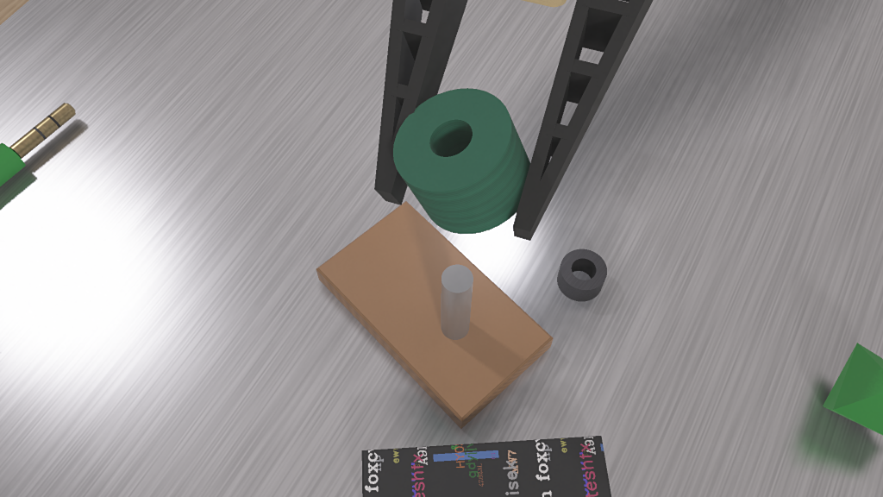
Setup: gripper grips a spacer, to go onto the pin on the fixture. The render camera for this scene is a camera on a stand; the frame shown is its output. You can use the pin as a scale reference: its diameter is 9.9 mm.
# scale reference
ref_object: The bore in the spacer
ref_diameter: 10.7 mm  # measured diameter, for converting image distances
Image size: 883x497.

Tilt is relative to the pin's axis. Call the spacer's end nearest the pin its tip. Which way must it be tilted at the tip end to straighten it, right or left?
left
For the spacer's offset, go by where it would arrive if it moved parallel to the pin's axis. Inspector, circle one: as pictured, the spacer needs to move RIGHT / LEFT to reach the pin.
Left
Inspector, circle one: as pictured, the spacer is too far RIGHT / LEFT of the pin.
Right
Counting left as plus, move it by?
4 mm
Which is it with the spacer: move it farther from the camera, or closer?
Move it closer to the camera, 3 mm.
